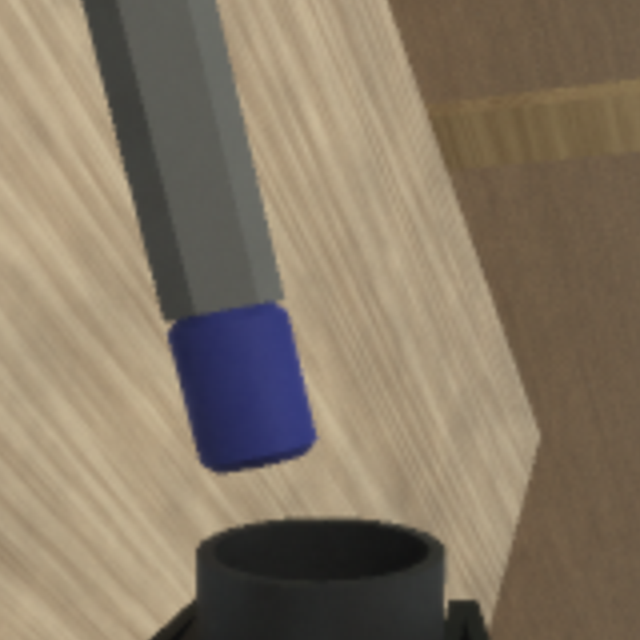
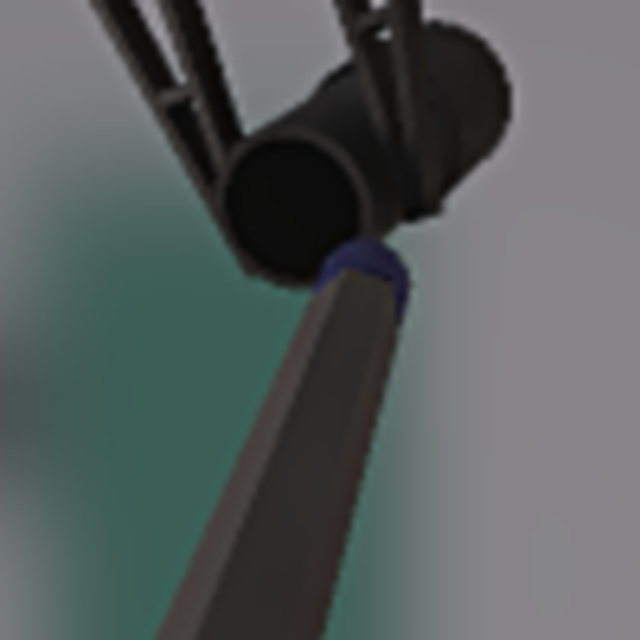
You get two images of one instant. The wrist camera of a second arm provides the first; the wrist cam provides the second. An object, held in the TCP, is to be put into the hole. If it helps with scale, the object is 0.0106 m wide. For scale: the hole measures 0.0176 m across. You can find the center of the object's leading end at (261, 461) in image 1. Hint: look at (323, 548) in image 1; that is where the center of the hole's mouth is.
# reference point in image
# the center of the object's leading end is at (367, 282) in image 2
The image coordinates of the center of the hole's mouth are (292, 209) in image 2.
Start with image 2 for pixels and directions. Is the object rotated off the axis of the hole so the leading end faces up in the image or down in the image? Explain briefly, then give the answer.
Leading end at (367, 282)
50 mm back along its center line: (319, 418)
If it were straight, that would be at (201, 442)
The difference has a component of 30.0 px up in the image
At about 10.05 px/mm, that's 30.0 / 10.05 = 3.0 mm
Its tail end leans asin(3.0 / 50) = 3° that way, so its leading end points down in the image
So: Down

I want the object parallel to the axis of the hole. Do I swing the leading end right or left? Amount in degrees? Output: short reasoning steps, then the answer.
Leading end at (367, 282)
50 mm back along its center line: (319, 418)
If it were straight, that would be at (201, 442)
The difference has a component of 114.6 px right
At about 10.23 px/mm, that's 114.6 / 10.23 = 11.2 mm
Its tail end leans asin(11.2 / 50) = 13° that way, so its leading end points left
So: Right, 13°

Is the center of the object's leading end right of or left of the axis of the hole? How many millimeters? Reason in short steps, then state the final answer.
Leading end at (367, 282), hole at (292, 209)
Gap along the axis ≈ 4.9 mm
Pushed straight in, it lands at (379, 270)
Its miss has a component of 85.4 px right
Scale that way ≈ 7.9 px/mm
Offset = 85.4 / 7.9 = 10.8 mm
So: Right, 10.8 mm

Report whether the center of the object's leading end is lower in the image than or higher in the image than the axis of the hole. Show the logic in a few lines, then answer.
Leading end at (367, 282), hole at (292, 209)
Gap along the axis ≈ 4.9 mm
Pushed straight in, it lands at (379, 270)
Its miss has a component of 53.6 px down in the image
Scale that way ≈ 8.12 px/mm
Offset = 53.6 / 8.12 = 6.6 mm
So: Lower
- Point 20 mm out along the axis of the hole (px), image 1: (324, 302)
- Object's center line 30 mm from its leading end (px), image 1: (178, 117)
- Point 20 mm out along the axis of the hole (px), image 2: (229, 257)
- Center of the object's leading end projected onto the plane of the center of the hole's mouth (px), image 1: (262, 513)

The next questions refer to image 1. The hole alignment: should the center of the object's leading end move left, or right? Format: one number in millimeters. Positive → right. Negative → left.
+5.2

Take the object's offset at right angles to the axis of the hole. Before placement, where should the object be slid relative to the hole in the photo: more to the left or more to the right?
It should be slid more to the right.
